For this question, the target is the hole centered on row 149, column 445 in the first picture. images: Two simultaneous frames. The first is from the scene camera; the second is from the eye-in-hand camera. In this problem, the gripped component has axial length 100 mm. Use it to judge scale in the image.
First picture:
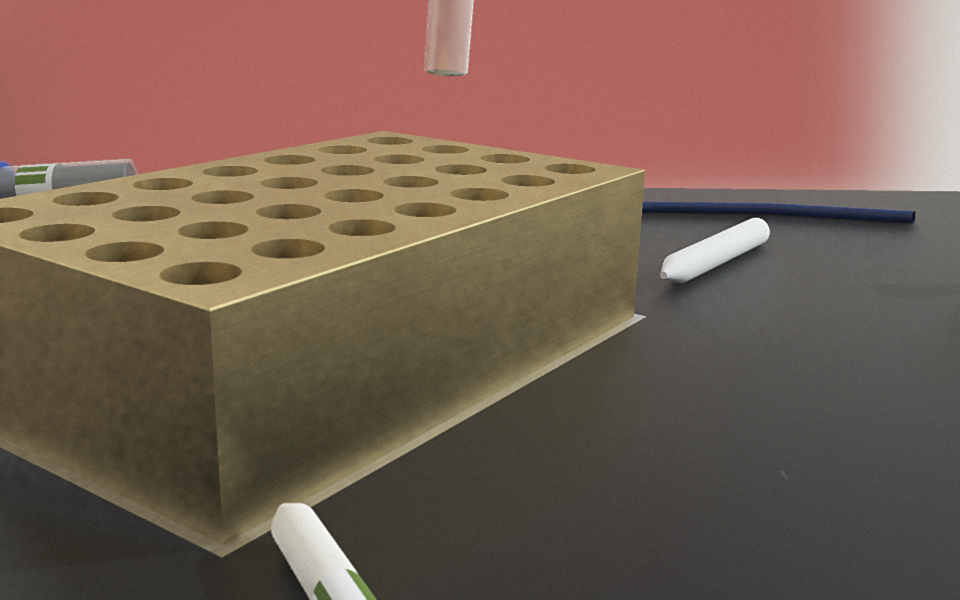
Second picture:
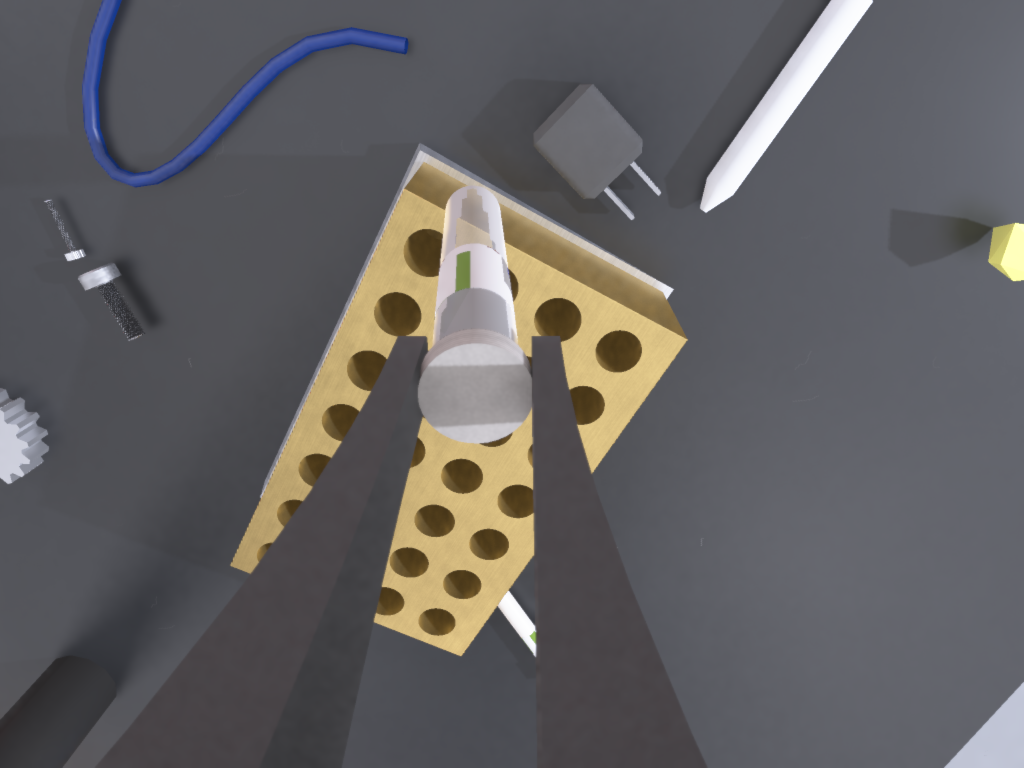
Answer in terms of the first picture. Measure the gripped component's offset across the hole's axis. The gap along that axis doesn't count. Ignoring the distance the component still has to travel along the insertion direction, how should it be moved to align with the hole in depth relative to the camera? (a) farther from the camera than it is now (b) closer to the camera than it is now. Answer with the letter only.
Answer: b

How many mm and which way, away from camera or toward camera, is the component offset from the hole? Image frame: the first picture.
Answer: 30.1 mm away from the camera.

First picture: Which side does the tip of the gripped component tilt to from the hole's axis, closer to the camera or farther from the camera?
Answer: Farther

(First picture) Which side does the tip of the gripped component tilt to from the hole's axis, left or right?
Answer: Left

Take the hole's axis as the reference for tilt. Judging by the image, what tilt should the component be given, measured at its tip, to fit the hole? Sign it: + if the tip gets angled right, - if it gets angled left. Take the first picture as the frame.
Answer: 4°
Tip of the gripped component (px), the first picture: (445, 72)
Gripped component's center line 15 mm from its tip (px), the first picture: (448, 29)
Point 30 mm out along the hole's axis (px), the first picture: (446, 56)
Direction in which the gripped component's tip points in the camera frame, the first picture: [-0.09, 0.93, 0.37]
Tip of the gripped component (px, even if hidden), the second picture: (472, 212)
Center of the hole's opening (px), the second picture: (494, 287)
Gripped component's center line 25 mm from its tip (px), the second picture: (473, 241)
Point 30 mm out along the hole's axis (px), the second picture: (490, 322)
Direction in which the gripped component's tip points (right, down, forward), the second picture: [-0.05, -0.50, 0.86]
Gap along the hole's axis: 21.7 mm
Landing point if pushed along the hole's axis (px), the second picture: (477, 195)
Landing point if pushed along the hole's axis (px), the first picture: (444, 134)
